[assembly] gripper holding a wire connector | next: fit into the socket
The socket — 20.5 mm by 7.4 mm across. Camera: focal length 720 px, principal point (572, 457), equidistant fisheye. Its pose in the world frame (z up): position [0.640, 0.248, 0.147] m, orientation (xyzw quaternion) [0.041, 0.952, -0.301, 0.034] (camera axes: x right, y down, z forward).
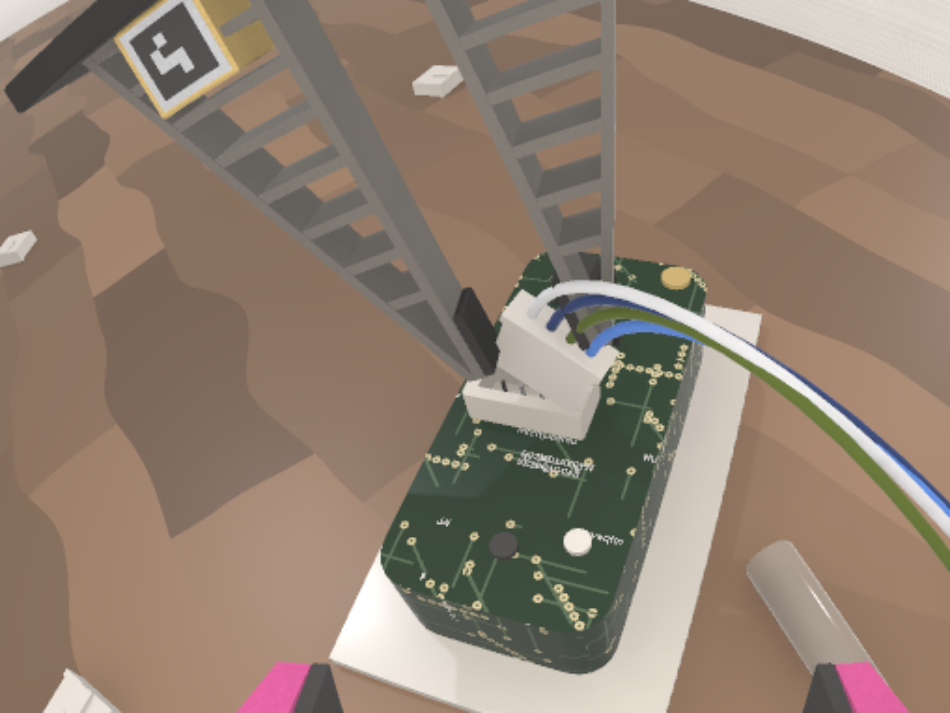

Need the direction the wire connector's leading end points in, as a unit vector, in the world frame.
[0.34, -0.23, -0.91]
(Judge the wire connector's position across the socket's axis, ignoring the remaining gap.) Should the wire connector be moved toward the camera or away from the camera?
away from the camera
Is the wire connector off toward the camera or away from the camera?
toward the camera
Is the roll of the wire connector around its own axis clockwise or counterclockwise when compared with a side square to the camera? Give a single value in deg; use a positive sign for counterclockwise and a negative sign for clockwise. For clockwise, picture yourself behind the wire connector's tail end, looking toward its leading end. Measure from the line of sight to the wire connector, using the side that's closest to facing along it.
-8
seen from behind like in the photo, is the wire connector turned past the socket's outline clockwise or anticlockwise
clockwise
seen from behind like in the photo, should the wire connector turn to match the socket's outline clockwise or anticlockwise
anticlockwise
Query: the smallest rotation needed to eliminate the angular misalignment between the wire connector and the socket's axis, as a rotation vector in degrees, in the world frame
[14, 20, 0]
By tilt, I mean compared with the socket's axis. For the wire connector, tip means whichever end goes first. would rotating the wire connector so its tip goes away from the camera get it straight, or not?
no
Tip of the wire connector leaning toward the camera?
No
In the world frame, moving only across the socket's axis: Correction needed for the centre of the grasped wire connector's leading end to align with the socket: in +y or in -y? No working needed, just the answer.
-y
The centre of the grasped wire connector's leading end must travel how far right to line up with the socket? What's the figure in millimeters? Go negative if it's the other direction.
-2.2
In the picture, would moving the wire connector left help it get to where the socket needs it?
Yes
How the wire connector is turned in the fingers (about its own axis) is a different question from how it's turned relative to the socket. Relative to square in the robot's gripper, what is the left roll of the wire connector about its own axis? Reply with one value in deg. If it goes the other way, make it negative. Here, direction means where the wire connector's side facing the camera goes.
35
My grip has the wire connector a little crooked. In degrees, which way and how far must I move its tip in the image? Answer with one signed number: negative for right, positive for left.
-18°
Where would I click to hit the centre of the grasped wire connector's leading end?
(539, 376)
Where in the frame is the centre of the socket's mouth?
(529, 381)
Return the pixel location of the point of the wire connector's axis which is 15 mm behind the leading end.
(558, 338)
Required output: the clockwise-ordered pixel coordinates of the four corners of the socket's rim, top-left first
(491, 360), (582, 377), (571, 404), (477, 386)
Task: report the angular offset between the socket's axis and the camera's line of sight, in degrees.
42°
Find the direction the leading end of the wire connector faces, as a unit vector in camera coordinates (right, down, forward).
[-0.27, 0.36, 0.89]
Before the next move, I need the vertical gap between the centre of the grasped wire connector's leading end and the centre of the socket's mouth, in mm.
4.1 mm
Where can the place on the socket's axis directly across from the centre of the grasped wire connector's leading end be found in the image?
(527, 368)
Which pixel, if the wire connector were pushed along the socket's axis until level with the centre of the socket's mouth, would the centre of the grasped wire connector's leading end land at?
(542, 390)
